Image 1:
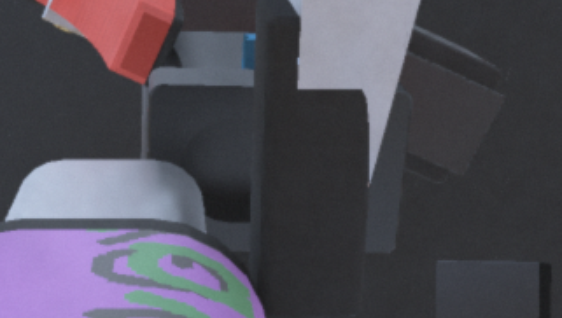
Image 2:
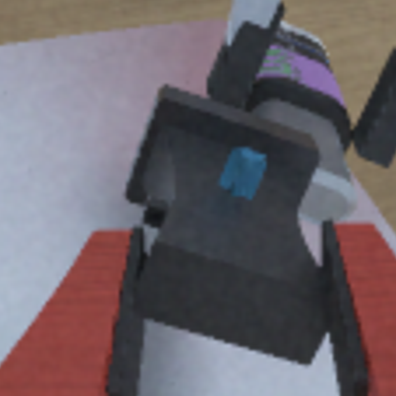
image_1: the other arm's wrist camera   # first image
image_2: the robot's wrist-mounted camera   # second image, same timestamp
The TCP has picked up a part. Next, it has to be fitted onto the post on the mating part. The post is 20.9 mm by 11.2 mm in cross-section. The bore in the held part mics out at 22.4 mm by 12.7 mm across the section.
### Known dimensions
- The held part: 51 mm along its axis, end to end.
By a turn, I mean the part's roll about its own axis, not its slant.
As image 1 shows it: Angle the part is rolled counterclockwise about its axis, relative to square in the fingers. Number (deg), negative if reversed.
23
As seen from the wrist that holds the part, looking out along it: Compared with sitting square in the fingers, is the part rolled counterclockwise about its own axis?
No
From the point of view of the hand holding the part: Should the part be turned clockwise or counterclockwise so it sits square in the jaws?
Counterclockwise
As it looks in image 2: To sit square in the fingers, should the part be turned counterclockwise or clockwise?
Counterclockwise
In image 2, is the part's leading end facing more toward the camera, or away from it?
Away
